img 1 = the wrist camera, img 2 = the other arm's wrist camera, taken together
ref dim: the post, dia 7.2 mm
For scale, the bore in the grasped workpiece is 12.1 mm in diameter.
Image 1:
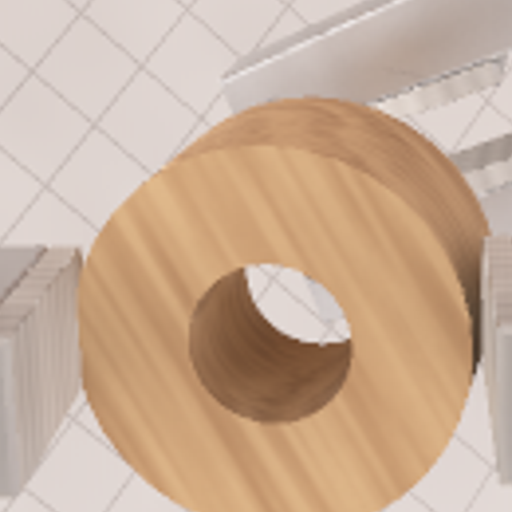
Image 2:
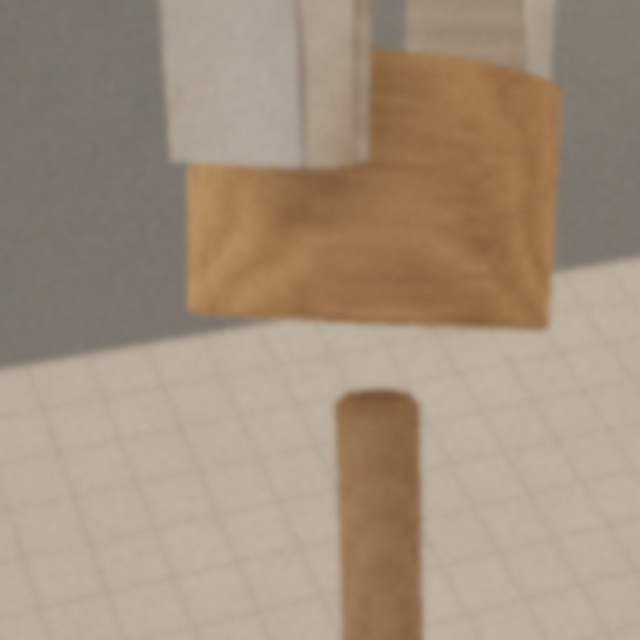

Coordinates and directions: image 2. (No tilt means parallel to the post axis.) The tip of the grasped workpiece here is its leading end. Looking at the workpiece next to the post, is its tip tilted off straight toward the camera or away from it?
Its tip is tilted off toward the camera.

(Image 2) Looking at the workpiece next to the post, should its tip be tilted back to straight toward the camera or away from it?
Its tip should be tilted back away from the camera.

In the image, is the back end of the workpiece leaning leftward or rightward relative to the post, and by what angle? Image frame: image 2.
Rightward, 3°

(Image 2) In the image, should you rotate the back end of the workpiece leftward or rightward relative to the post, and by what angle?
Leftward, 3°

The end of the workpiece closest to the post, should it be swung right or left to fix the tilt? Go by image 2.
It should be swung right.

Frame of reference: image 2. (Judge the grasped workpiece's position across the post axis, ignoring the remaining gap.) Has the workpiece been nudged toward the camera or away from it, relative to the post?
Away from it

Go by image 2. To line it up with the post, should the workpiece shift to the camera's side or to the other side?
the camera's side

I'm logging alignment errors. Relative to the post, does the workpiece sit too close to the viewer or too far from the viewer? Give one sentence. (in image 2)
It sits too far from the viewer.
